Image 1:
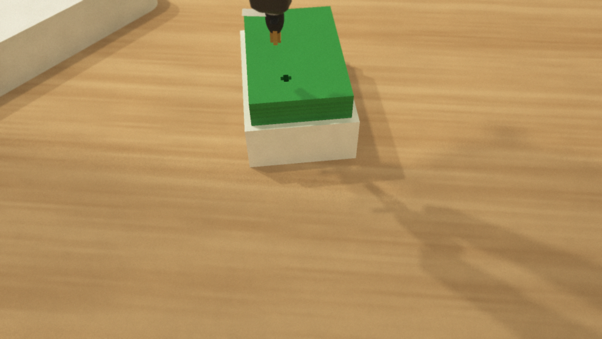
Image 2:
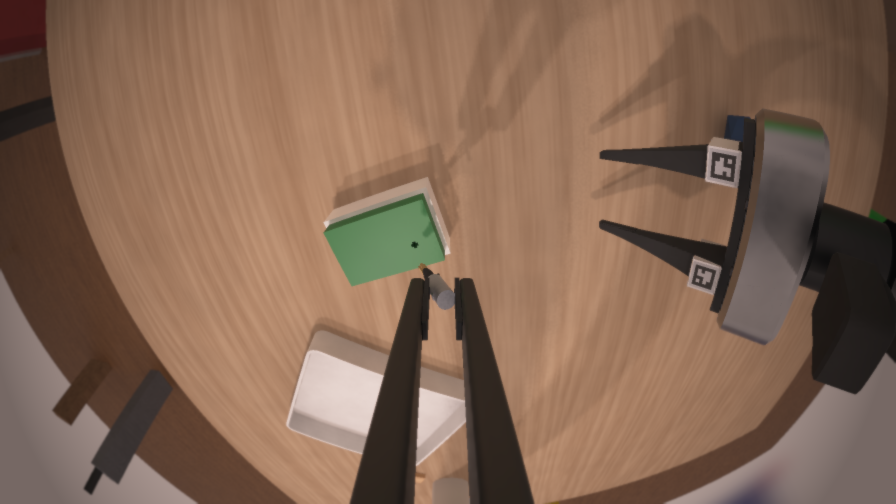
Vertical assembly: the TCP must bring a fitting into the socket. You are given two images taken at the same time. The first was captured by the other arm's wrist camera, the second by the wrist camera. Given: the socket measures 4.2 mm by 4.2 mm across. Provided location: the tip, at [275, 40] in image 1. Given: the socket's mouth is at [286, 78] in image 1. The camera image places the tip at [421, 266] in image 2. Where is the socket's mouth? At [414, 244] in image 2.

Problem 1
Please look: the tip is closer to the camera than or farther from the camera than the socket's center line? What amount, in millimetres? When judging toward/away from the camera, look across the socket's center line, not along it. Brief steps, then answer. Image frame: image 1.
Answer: Image 1: tip at [275, 40], socket at [286, 78]
Image 2: tip at [421, 266], socket at [414, 244]
Let g be the gap along the axis, d the offset away from image 1's camera, and s the offset to the right in image 1
s ≈ -3.1 mm
In image 1 it looks 12.9 mm out along the axis: 0.77 g + 0.63 d + 0.01 s = 12.9
In image 2 it looks 5.2 mm across the axis (right is positive): -0.9 d - 0.44 s = 5.2
Solving: g = 20.3 mm, d = -4.3 mm
So: Closer, 4.3 mm
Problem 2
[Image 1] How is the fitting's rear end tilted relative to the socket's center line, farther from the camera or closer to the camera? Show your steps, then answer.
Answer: If it were straight, the fitting would be seen about 55° from end-on
It's seen about 34° from end-on
Its rear end leans 55 - 34 = 21° closer to the camera, so its tip points farther from the camera
So: Closer
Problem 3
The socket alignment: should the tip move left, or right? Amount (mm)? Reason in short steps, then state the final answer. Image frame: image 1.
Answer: Tip at [275, 40], socket at [286, 78]
Gap along the axis ≈ 20.2 mm
Pushed straight in, it lands at [278, 85]
Its miss has a component of 8.1 px left
Scale that way ≈ 2.62 px/mm
Offset = 8.1 / 2.62 = 3.1 mm
So: Right, 3.1 mm
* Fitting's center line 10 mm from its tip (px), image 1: [274, 23]
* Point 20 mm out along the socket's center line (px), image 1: [284, 33]
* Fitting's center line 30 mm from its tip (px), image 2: [441, 293]
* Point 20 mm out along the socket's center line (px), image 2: [411, 263]
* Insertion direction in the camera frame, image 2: [0.00, -0.46, 0.89]
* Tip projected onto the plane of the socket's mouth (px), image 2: [423, 247]
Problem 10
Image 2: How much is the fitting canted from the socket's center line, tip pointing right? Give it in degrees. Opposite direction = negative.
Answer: -19
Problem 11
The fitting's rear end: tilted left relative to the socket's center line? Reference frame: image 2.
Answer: No
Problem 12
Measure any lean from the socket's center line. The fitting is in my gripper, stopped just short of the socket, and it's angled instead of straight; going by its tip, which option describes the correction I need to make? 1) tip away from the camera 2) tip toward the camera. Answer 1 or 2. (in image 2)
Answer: 2
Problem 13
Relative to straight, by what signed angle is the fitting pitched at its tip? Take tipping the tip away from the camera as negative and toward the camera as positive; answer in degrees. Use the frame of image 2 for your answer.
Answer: -10°
